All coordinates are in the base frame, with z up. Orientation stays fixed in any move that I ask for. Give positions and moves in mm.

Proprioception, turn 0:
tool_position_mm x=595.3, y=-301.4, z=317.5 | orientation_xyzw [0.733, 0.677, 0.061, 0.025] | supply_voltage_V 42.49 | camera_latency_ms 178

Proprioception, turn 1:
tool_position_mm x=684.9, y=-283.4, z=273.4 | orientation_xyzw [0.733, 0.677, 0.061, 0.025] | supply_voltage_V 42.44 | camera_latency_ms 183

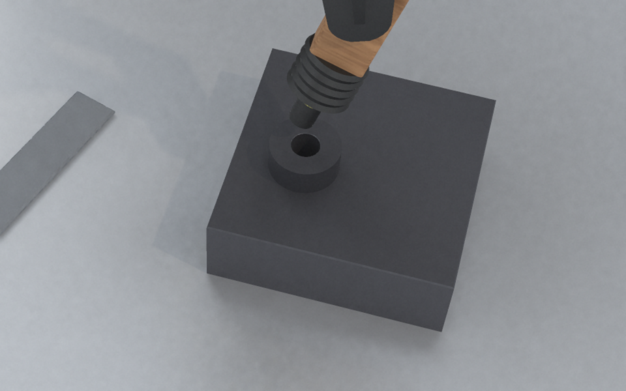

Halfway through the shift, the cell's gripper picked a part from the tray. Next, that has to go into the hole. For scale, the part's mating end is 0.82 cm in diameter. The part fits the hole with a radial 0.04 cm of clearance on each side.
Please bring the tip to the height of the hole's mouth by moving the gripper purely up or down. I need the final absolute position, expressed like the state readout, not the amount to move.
x=684.9, y=-283.4, z=264.7

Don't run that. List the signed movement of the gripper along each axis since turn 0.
x=89.6, y=18.0, z=-44.1

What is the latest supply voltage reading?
42.44 V
